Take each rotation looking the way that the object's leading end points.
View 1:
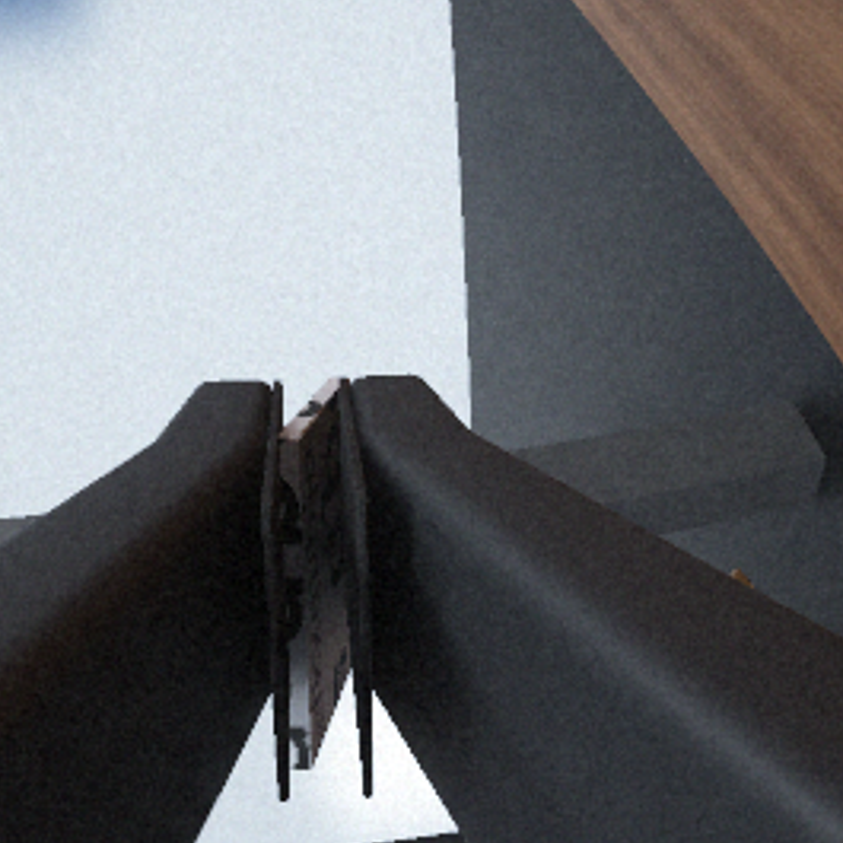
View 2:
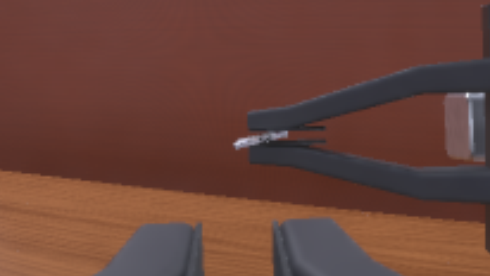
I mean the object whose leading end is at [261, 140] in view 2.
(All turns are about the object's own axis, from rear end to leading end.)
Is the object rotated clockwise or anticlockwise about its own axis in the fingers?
clockwise
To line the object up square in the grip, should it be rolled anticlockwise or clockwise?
anticlockwise
